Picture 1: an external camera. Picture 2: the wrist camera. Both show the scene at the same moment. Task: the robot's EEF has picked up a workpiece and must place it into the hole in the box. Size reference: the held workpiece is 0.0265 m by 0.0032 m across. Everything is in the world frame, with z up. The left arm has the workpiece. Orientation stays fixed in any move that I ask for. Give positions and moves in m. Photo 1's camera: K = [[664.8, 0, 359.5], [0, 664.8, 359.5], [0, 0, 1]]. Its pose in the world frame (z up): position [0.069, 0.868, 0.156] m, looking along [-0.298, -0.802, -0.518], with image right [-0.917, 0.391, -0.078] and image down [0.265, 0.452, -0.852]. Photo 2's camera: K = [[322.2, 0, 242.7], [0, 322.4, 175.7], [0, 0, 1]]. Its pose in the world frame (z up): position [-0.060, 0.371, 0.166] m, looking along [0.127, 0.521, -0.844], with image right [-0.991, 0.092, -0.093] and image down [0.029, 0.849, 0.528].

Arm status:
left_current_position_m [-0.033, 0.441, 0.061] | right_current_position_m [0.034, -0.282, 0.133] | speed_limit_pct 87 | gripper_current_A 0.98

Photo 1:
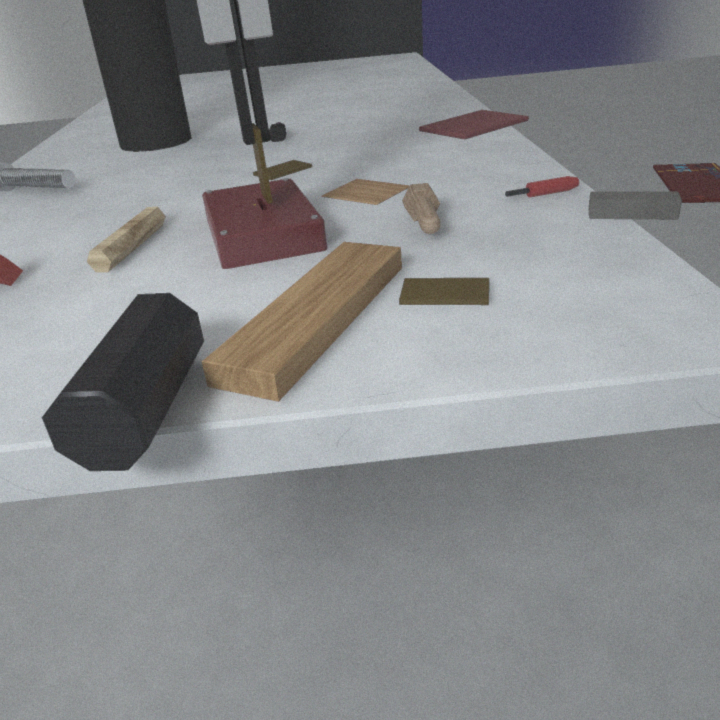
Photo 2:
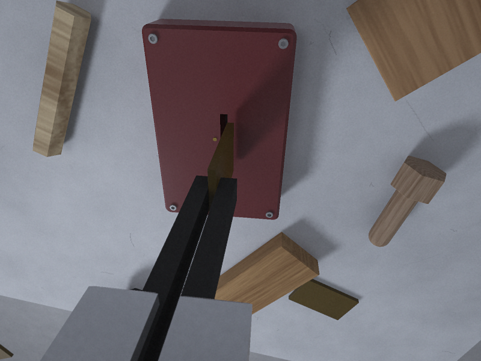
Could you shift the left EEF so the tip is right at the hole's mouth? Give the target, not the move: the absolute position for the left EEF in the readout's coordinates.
[-0.030, 0.438, 0.057]
